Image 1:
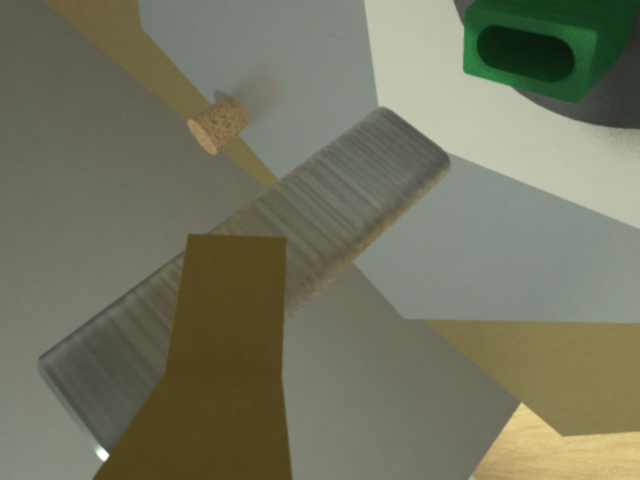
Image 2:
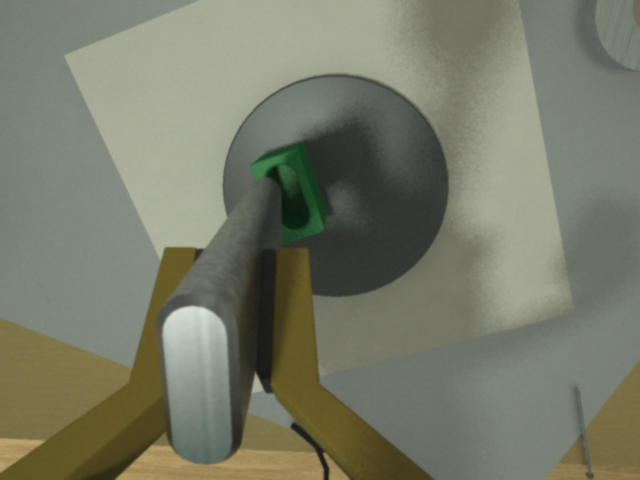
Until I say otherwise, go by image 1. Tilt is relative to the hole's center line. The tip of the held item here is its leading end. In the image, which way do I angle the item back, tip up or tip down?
Tip up
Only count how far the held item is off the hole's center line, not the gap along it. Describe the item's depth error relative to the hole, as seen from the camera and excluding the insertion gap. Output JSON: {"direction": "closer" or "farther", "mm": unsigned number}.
{"direction": "farther", "mm": 2.6}
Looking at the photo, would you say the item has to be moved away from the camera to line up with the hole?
No
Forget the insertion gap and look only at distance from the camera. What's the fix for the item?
Move it toward the camera.
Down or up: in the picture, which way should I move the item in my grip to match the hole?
down
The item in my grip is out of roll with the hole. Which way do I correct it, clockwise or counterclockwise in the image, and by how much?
Counterclockwise, by 19°.
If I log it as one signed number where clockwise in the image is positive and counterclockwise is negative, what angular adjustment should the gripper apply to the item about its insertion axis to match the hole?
-19°
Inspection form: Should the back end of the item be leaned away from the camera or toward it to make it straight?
The back end should be leaned 4° away from the camera.
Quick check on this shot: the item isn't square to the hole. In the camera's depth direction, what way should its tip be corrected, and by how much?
Toward the camera, 4°
